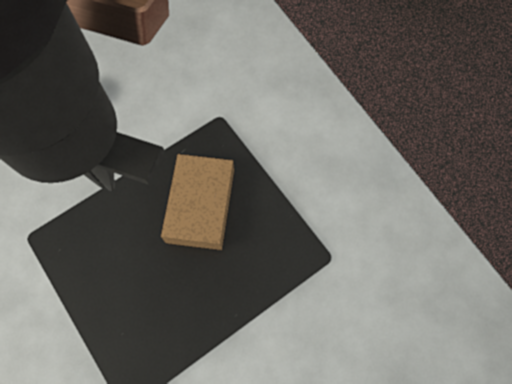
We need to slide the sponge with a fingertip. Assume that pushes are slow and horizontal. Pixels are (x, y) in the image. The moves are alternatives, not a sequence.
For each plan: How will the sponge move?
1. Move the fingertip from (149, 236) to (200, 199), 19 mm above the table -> It slides, and turns counterclockwise by about 20° (seen from above).
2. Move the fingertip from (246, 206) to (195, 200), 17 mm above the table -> It slides along with almost no turn.
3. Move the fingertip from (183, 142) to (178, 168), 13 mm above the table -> It slides, and turns counterclockwise by about 5° (seen from above).
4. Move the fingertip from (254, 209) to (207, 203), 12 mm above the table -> It slides along with almost no turn.
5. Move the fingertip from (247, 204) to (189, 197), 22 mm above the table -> It slides along with almost no turn.
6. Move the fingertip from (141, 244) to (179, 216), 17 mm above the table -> It slides, and turns counterclockwise by about 15° (seen from above).
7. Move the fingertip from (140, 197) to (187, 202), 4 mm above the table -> It slides along with almost no turn.
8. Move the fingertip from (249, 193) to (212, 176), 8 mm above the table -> It slides, and turns counterclockwise by about 30° (seen from above).
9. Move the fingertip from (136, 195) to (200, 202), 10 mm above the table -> It slides along with almost no turn.
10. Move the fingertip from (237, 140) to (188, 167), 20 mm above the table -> It slides, and turns counterclockwise by about 15° (seen from above).
